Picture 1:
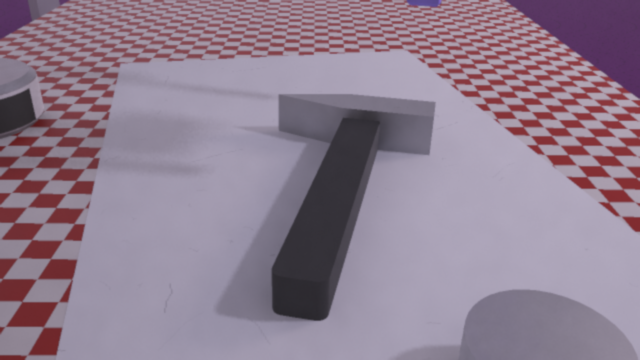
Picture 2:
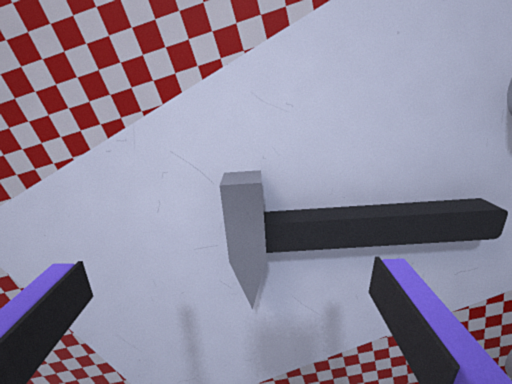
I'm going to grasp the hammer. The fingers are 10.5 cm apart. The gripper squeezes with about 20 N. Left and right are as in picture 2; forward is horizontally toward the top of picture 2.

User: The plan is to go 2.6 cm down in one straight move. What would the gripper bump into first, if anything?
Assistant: Nothing
